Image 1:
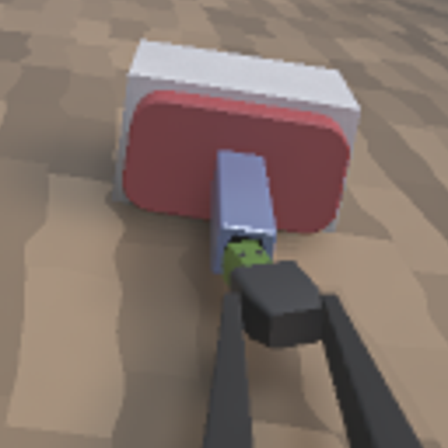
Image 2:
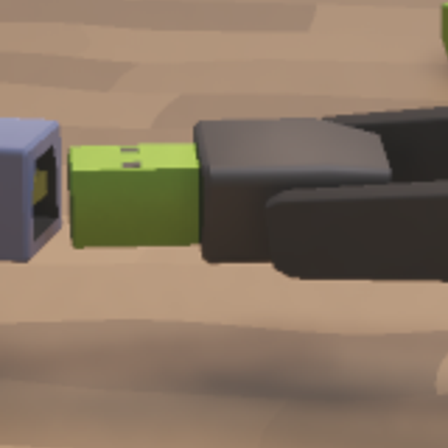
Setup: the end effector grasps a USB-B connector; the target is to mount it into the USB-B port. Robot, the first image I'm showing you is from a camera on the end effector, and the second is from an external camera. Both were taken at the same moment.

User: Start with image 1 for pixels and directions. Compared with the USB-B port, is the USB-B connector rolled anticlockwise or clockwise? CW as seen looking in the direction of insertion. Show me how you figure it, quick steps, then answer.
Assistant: Across its tip, its midline runs from (221, 260) to (259, 255)
Matched to the USB-B port, that would run from (221, 257) to (259, 258)
So it's rolled about 9° anticlockwise
Answer: anticlockwise
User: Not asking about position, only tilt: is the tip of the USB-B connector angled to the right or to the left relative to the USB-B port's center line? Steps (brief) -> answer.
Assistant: Tip at (240, 258)
20 mm back along its center line: (277, 304)
If it were straight, that would be at (244, 301)
The difference has a component of 33.3 px to the right
At about 5.53 px/mm, that's 33.3 / 5.53 = 6.0 mm
Its back end leans asin(6.0 / 20) = 17° that way, so its tip points to the left
Answer: left
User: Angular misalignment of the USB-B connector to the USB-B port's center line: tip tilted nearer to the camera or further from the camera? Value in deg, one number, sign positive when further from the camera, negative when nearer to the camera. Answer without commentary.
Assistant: -5
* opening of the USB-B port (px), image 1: (244, 253)
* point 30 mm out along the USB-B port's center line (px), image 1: (250, 321)
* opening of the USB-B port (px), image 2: (45, 191)
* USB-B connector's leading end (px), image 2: (69, 194)
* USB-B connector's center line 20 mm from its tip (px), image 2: (284, 189)
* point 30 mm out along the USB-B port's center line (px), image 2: (362, 210)
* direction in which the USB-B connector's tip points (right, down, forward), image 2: [-1.00, 0.02, -0.07]
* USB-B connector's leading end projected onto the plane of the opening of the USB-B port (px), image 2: (42, 193)
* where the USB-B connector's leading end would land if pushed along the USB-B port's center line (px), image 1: (240, 253)
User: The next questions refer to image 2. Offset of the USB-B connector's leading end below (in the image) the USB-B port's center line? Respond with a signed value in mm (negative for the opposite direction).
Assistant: 0.2
